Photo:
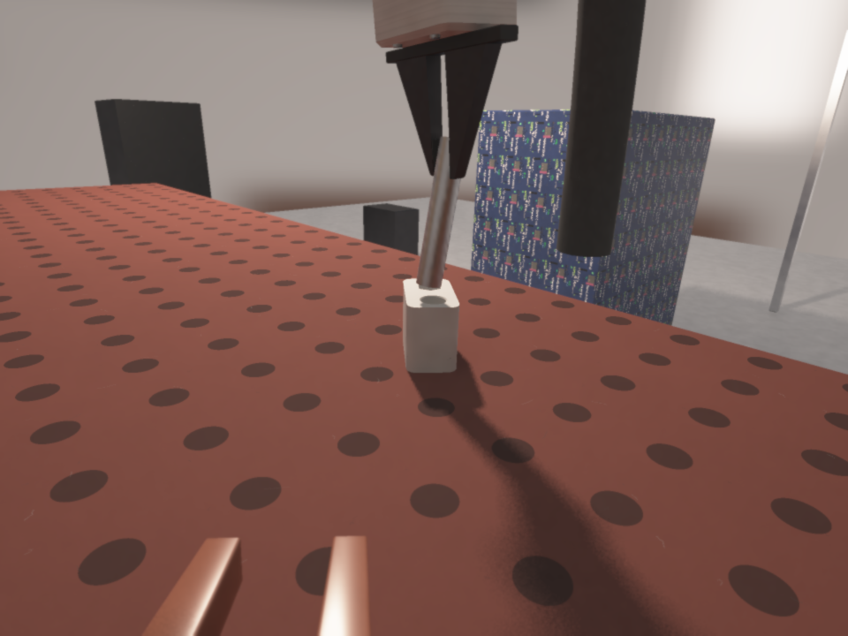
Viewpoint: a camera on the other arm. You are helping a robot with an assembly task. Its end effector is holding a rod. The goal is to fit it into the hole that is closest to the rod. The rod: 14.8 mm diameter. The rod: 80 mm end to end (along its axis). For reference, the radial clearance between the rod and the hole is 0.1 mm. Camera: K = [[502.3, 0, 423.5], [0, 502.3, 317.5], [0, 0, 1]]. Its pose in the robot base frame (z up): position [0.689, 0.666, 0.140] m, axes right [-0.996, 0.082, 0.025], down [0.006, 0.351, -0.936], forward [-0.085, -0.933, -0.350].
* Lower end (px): (428, 284)

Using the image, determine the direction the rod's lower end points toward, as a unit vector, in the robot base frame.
[0.15, 0.07, -0.99]

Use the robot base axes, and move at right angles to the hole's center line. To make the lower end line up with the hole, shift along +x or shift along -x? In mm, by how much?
-x, 3 mm
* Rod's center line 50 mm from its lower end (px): (443, 196)

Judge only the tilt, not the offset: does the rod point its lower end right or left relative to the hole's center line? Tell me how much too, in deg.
Left, 8°

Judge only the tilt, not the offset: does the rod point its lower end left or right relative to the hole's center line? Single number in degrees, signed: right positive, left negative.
-8

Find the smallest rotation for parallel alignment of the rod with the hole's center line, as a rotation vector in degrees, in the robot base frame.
[-4, 8, 0]

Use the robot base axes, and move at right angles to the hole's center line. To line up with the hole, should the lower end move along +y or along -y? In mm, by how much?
0 mm
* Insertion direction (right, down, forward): [-0.02, 0.94, 0.35]
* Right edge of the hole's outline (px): (446, 300)

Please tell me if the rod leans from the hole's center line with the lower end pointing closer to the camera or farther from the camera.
Closer
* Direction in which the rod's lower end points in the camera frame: [-0.17, 0.95, 0.27]
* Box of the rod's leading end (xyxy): [415, 281, 441, 288]

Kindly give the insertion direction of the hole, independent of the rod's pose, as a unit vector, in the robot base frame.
[0.00, 0.00, -1.00]
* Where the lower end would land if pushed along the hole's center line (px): (428, 299)
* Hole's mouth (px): (433, 299)
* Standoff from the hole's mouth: 9 mm
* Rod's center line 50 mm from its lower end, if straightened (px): (431, 195)
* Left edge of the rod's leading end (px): (415, 282)
